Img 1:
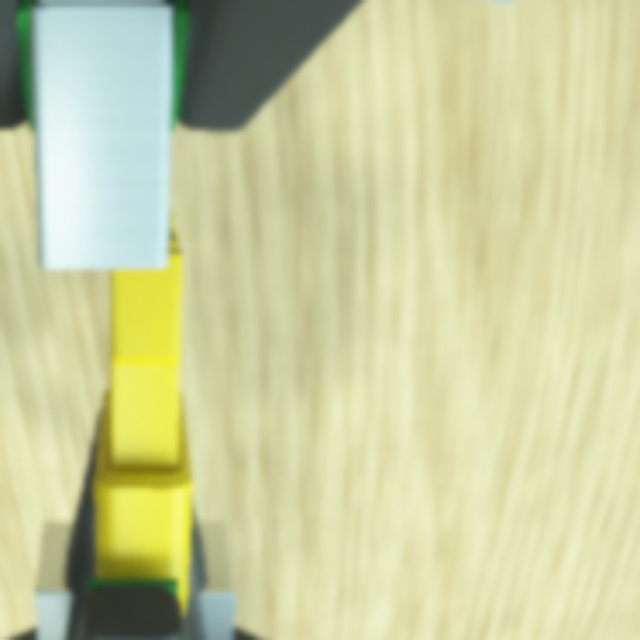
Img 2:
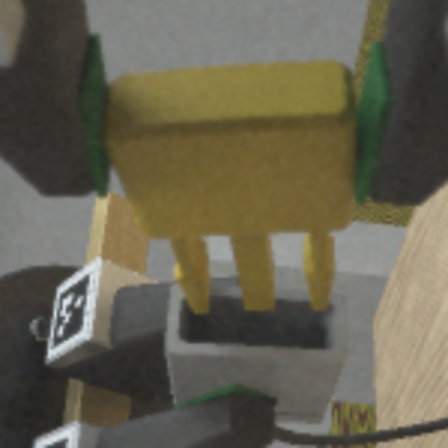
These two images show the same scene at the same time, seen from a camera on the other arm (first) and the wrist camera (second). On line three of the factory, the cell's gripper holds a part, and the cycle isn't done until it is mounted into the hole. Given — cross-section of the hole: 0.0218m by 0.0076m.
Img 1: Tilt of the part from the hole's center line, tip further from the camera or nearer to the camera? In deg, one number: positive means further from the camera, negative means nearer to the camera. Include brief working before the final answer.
Tip at (145, 230)
30 mm back along its center line: (142, 500)
If it were straight, that would be at (140, 480)
The difference has a component of 21.3 px nearer to the camera
At about 5.41 px/mm, that's 21.3 / 5.41 = 3.9 mm
Its tail end leans asin(3.9 / 30) = 7° that way, so its tip points further from the camera
Final answer: +7

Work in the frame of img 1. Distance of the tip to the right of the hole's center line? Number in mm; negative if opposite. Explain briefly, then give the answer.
Tip at (145, 230), hole at (103, 217)
Gap along the axis ≈ 1.4 mm
Pushed straight in, it lands at (145, 217)
Its miss has a component of 41.7 px to the right
Scale that way ≈ 10.43 px/mm
Offset = 41.7 / 10.43 = 4.0 mm
Final answer: +4.0

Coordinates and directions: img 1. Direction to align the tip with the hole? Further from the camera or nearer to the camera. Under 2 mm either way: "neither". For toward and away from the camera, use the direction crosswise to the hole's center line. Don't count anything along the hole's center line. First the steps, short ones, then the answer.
Img 1: tip at (145, 230), hole at (103, 217)
Img 2: tip at (260, 291), hole at (257, 321)
Let g be the gap along the axis, d the offset away from img 1's camera, and s the offset to the right in img 1
s ≈ 4.0 mm
In img 1 it looks 1.3 mm out along the axis: 0.94 g - 0.34 d + 0.01 s = 1.3
In img 2 it looks 0.0 mm across the axis (right is positive): 1.0 d - 0.07 s = 0.0
Solving: g = 1.4 mm, d = 0.3 mm
Final answer: neither

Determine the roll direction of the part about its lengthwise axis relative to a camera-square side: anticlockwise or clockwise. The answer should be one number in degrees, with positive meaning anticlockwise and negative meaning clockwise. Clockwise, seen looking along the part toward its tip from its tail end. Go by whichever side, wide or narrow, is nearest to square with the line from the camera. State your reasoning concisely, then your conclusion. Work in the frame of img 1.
Across its tip, its midline runs from (112, 230) to (177, 230)
Square to the camera, that would run from (112, 230) to (177, 231)
So it's rolled about 1° clockwise
Final answer: -1
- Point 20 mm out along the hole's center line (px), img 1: (104, 396)
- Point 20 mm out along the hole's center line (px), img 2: (265, 245)
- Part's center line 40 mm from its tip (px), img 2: (224, 92)
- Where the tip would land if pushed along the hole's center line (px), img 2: (260, 296)
